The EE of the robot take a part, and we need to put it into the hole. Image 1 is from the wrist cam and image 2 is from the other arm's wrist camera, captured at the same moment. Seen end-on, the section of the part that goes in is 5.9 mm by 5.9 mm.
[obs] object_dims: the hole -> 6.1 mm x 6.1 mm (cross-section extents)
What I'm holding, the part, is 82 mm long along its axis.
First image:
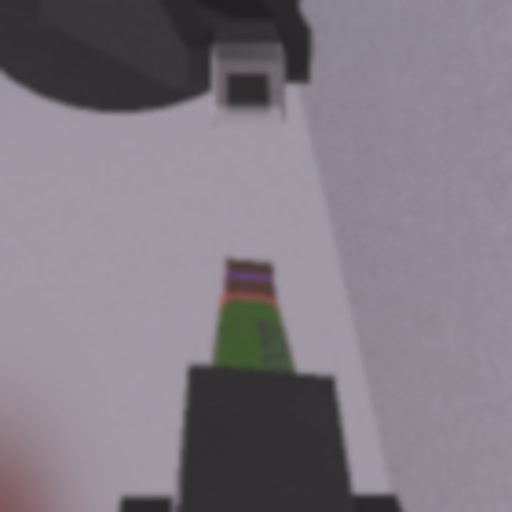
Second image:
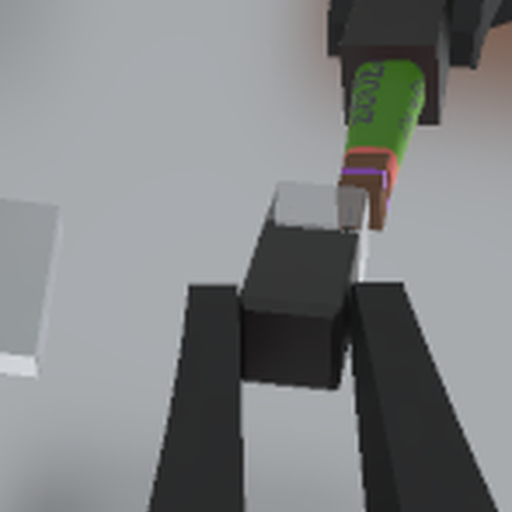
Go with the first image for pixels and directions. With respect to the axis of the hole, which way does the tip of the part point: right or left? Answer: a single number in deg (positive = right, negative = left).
1
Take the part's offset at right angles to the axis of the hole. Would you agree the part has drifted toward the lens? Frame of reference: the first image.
No
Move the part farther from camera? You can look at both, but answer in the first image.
No
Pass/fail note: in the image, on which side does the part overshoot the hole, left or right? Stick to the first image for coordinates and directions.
Left
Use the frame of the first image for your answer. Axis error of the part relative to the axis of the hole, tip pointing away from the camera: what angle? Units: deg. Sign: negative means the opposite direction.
1
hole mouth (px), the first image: (249, 94)
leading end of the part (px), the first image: (246, 280)
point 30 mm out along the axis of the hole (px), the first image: (258, 166)
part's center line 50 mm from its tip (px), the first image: (257, 484)
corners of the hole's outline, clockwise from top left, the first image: (227, 73), (271, 73), (271, 115), (227, 114)
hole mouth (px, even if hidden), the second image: (322, 223)
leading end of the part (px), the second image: (359, 212)
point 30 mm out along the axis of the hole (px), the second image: (354, 104)
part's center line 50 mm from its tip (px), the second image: (397, 55)
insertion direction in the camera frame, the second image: [-0.18, 0.57, -0.80]
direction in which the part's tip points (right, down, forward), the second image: [-0.20, 0.58, -0.79]
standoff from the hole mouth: 30 mm
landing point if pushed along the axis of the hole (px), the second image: (329, 341)
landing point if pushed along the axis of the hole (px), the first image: (239, 196)
